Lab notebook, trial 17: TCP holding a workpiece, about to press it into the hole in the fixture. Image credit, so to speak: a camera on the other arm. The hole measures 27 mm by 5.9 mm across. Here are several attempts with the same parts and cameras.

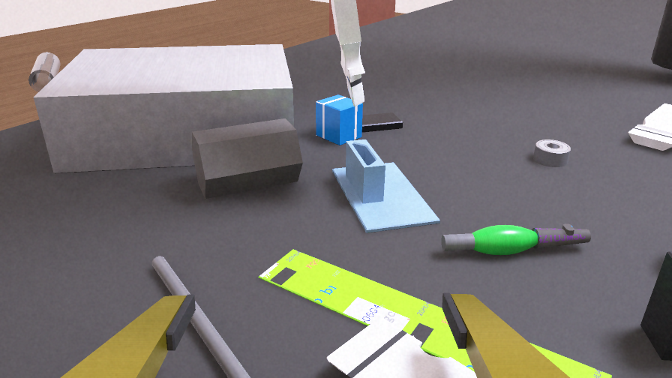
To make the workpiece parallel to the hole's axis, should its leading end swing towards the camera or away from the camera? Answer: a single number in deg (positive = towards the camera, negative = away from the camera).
-1

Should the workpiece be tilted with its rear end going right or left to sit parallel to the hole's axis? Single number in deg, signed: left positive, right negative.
-9

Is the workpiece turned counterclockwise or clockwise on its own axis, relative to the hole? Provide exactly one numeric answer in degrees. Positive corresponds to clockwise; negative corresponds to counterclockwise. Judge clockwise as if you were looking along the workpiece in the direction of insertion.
+10
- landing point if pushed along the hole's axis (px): (355, 151)

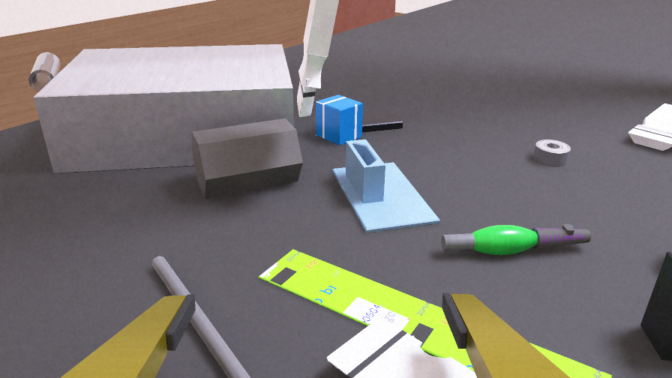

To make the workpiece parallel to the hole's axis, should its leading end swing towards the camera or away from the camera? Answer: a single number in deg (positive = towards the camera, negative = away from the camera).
-3

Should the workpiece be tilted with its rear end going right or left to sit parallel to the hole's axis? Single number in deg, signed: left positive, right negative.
+11

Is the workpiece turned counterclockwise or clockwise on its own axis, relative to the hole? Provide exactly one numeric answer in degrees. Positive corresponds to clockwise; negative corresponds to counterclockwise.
+8
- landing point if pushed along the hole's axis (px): (304, 156)

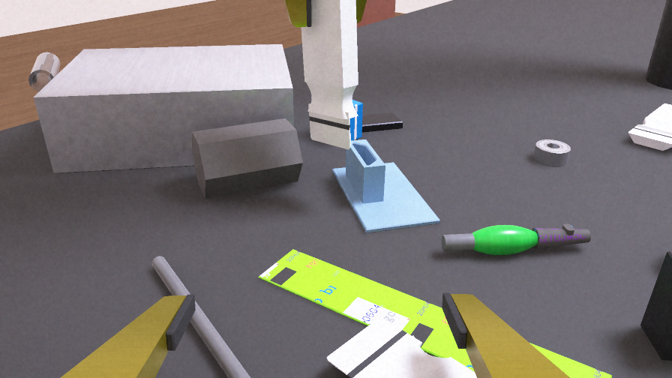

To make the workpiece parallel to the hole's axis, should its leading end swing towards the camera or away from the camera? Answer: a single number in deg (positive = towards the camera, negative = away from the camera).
-6

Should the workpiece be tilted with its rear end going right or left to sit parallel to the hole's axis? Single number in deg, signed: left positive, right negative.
-3

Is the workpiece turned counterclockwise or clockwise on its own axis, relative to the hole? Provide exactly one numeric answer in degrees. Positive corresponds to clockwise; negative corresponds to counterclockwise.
-29
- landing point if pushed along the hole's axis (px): (333, 161)

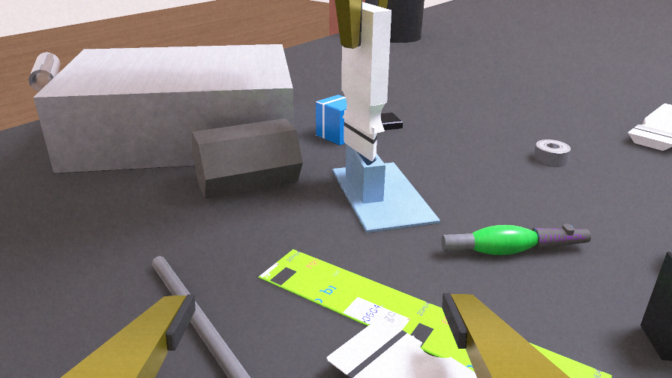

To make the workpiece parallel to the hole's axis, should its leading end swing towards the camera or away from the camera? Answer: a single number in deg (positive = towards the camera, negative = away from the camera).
0

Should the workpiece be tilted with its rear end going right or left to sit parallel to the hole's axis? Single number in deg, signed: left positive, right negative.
0

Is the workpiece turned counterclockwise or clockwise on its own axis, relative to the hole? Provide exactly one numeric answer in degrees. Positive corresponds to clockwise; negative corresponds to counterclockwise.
-16
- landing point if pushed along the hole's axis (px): (362, 151)

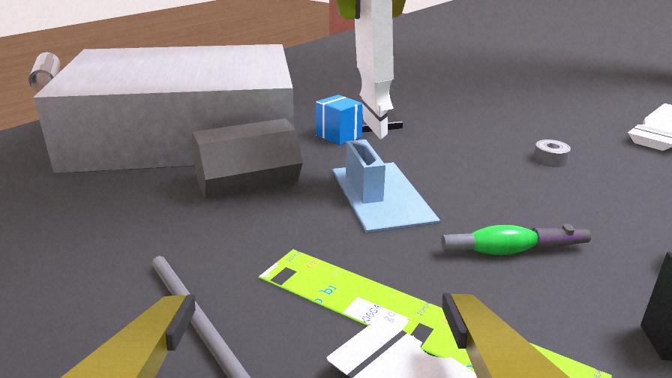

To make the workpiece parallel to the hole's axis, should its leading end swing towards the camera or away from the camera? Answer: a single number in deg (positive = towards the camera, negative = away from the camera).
+1

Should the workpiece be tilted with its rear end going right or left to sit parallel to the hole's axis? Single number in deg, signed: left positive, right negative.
-5

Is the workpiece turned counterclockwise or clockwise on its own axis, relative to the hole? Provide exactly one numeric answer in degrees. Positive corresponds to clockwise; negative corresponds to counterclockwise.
-1
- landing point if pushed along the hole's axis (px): (375, 148)

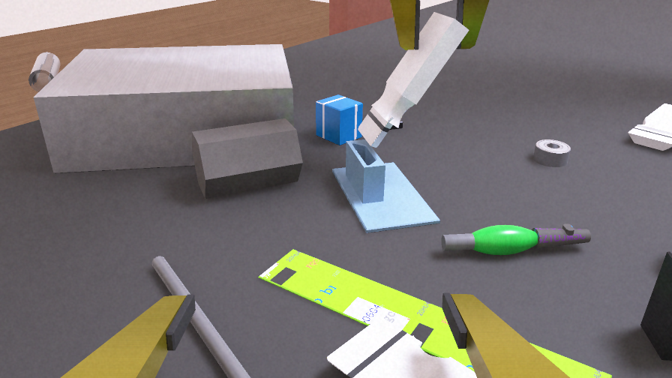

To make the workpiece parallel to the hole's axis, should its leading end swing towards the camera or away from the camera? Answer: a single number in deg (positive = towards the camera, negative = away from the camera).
-14

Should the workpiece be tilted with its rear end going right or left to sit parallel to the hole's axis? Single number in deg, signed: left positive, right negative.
+32

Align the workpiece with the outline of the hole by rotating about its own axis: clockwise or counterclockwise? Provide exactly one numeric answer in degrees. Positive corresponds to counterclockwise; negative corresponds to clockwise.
+4
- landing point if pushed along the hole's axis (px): (367, 146)

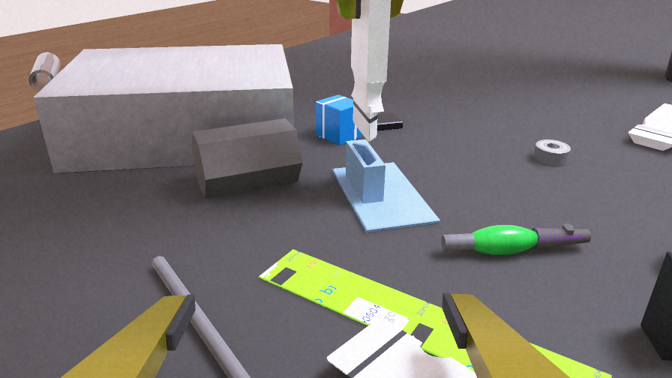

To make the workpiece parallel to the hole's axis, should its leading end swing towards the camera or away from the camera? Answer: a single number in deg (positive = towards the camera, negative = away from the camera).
0

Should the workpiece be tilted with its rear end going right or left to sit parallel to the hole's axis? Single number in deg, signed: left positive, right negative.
0

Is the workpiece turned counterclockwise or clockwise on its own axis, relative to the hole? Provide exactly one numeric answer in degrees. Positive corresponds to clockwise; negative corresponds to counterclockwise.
0
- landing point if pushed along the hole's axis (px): (365, 152)
